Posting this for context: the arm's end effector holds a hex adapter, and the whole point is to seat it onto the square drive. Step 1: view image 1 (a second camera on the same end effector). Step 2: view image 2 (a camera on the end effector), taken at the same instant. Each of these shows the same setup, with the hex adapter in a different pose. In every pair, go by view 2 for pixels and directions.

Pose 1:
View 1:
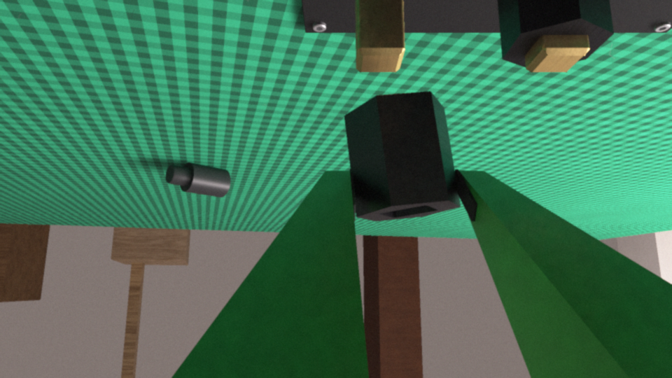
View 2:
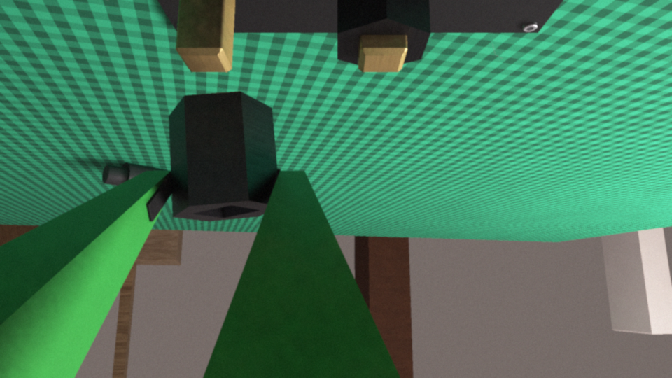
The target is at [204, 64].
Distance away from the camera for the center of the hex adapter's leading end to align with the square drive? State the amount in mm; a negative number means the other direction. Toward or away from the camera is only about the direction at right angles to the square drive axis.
-2
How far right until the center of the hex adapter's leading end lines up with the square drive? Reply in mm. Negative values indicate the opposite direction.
-5
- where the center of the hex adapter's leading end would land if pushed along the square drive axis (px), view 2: [223, 70]
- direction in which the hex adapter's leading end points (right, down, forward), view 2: [-0.11, -0.97, 0.21]

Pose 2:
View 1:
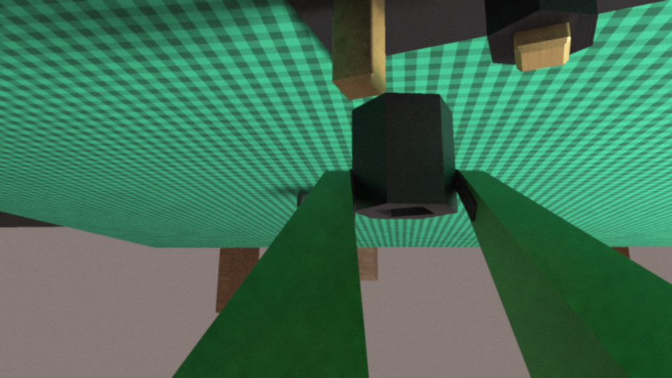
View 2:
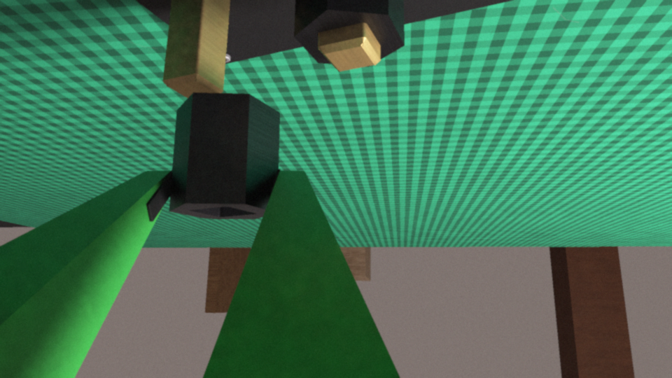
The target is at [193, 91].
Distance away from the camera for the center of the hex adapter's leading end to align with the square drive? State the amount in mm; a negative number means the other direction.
+7
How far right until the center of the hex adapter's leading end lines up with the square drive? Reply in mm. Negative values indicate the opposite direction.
-10
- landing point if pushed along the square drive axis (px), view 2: [230, 85]
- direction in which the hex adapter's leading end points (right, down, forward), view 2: [0.00, -0.98, 0.21]

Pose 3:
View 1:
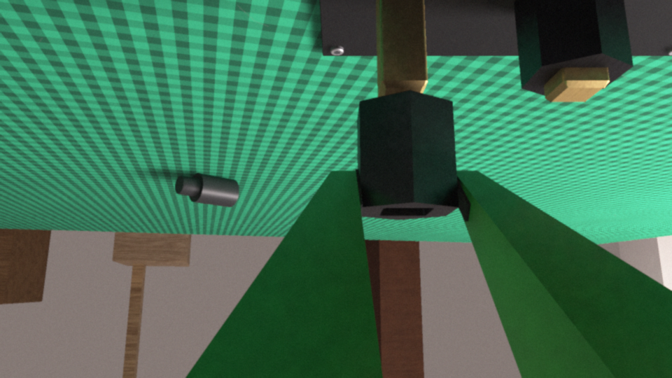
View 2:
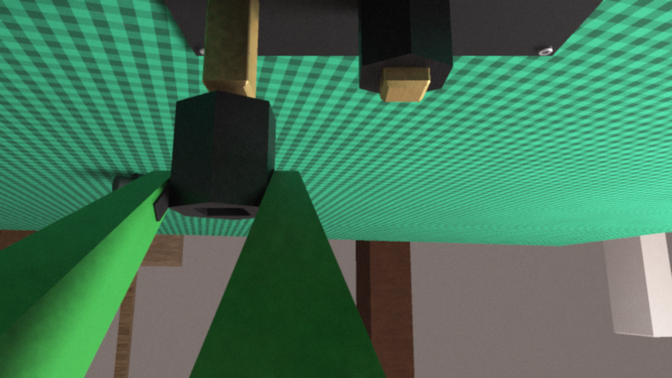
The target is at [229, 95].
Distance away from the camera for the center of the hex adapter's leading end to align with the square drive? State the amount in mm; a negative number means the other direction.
0
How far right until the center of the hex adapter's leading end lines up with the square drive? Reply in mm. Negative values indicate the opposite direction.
0
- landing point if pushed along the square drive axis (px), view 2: [229, 95]
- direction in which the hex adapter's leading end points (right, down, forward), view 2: [0.00, -0.98, 0.21]

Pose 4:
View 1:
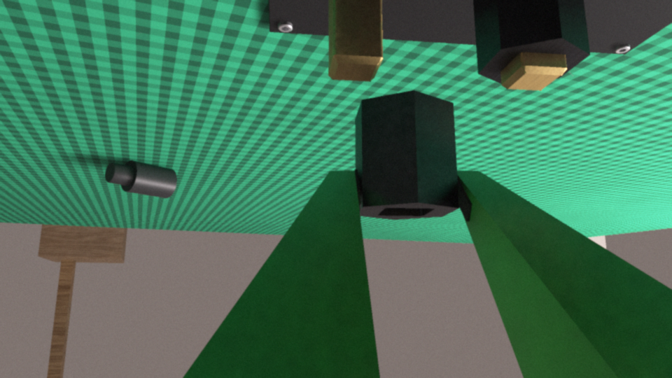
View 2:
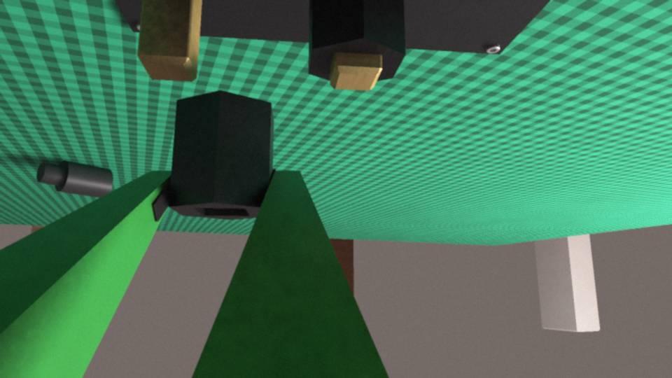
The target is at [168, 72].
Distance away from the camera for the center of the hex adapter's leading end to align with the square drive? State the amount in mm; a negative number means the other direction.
-6
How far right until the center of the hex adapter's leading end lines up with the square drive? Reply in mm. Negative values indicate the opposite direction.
-16
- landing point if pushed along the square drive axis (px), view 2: [229, 89]
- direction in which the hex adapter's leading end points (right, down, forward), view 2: [0.00, -0.98, 0.21]

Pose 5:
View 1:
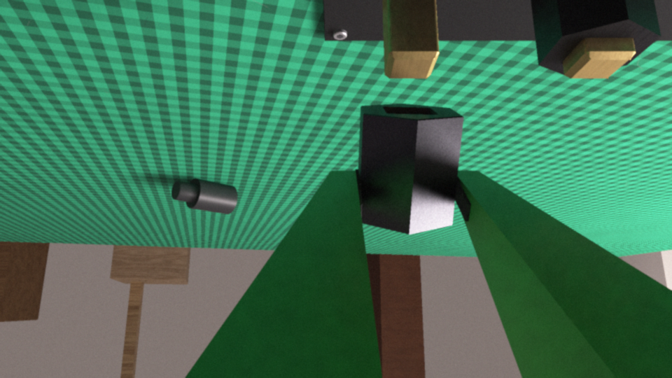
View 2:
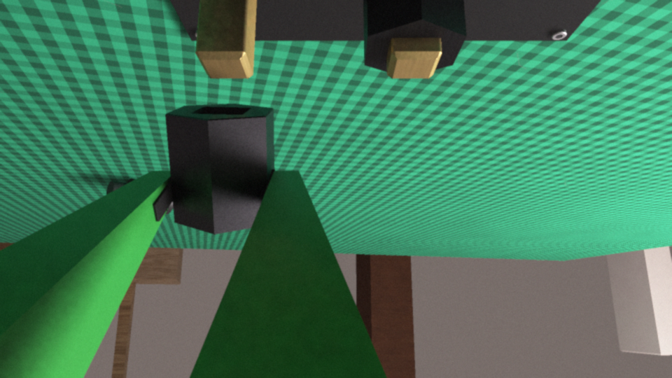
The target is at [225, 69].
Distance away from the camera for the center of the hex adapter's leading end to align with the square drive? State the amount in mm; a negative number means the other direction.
-2
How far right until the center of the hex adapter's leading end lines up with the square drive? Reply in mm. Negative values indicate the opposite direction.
0
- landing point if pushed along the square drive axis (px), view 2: [224, 72]
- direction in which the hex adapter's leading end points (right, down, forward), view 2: [0.02, -0.95, -0.30]

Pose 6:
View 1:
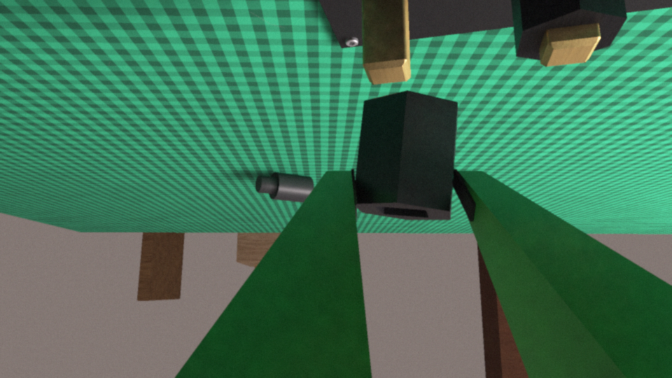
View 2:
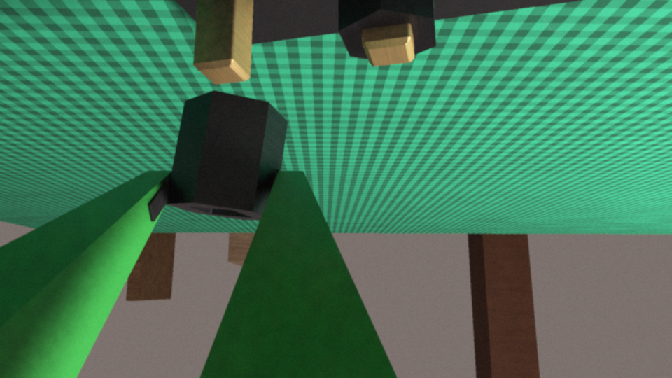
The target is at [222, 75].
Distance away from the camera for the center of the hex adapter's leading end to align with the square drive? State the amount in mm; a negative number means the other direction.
+6
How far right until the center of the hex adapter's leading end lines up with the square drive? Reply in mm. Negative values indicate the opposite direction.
-5
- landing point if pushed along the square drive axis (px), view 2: [239, 68]
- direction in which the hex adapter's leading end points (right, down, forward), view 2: [0.12, -0.98, 0.18]
